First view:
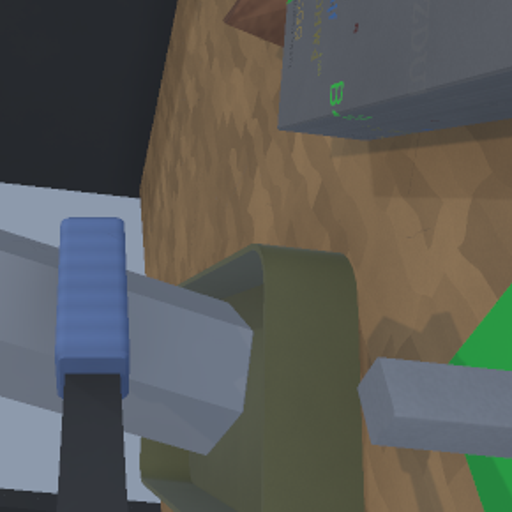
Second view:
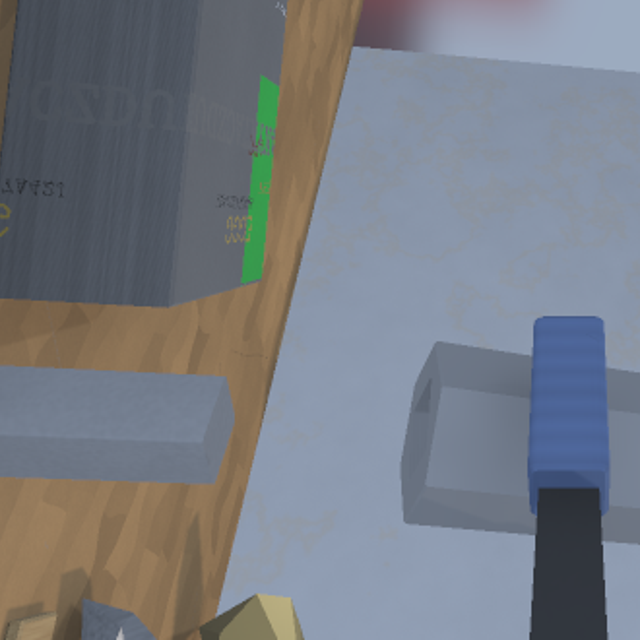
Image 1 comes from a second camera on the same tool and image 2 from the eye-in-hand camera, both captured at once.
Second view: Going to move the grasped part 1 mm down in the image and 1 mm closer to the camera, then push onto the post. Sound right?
Not yet. Swing the grasped part's tail end 4 degrees up in the image and 13 degrees closer to the camera, pivoting on its leading end. Turn it 6 degrees clockwise, as seen from its tail end. Then make that move, and slide it straight on.
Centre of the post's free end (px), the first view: x=375, y=400
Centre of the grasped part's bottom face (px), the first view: x=219, y=376
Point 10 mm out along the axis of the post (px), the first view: x=310, y=394
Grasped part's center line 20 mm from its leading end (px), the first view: x=96, y=338
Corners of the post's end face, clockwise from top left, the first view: x=378, y=355, x=395, y=415, x=371, y=446, x=357, y=387
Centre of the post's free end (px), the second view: x=219, y=429
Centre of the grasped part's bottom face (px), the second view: x=419, y=429
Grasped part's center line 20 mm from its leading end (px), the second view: x=566, y=447
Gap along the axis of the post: 24 mm
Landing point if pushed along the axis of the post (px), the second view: x=223, y=421
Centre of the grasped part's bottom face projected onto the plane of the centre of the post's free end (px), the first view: x=373, y=391
